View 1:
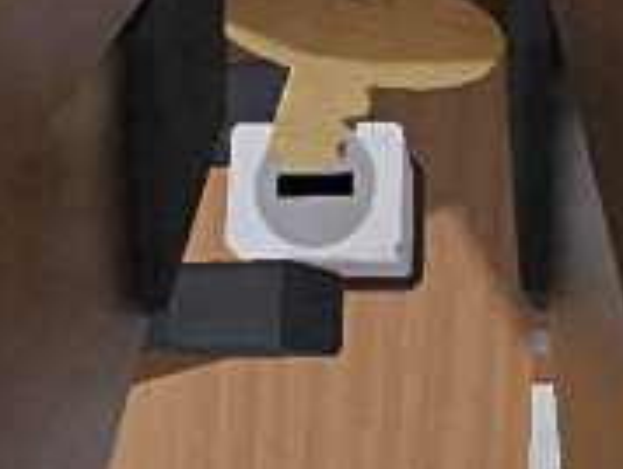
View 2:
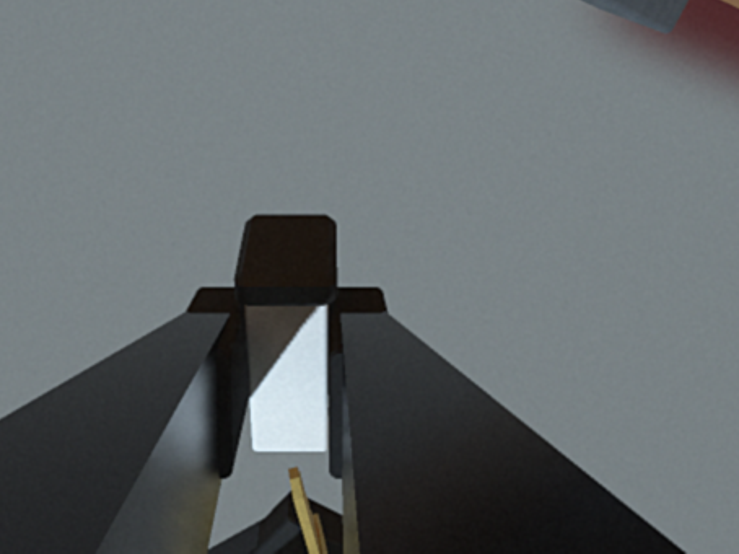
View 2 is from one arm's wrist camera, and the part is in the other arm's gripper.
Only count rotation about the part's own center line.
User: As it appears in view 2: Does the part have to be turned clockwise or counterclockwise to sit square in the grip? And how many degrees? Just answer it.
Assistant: Clockwise, 8.6°

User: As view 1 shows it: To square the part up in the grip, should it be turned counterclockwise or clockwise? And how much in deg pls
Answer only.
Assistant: Counterclockwise, 8.6°

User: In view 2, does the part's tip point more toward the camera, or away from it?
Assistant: Toward

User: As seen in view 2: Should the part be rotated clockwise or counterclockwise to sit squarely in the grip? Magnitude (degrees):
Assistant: Clockwise, 8.6°
